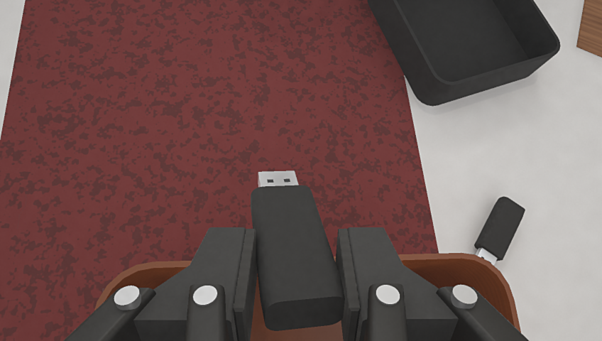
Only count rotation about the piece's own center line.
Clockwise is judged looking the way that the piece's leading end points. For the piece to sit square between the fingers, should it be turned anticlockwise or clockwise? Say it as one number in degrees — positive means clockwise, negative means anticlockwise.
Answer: -4
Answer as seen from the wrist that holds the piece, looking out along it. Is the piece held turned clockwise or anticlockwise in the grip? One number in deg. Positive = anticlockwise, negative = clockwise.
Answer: -4
